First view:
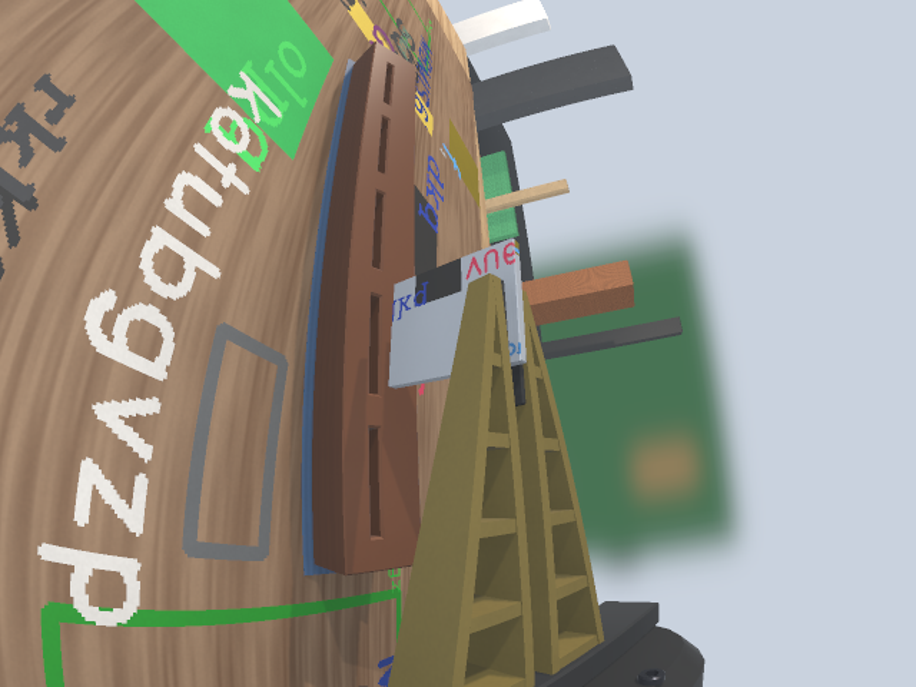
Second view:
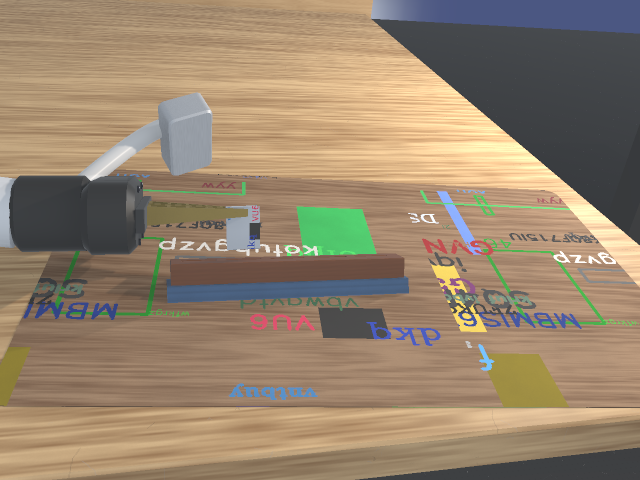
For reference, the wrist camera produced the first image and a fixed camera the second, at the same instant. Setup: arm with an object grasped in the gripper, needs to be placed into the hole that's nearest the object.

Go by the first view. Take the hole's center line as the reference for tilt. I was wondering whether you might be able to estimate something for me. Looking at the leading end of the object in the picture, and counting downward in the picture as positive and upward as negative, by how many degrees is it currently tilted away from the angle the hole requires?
-5°

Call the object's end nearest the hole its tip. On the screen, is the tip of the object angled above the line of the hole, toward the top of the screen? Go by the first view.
Yes

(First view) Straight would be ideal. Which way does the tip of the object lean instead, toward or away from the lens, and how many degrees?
Toward the lens, 5°

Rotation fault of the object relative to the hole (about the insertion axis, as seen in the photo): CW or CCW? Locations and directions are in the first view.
CW
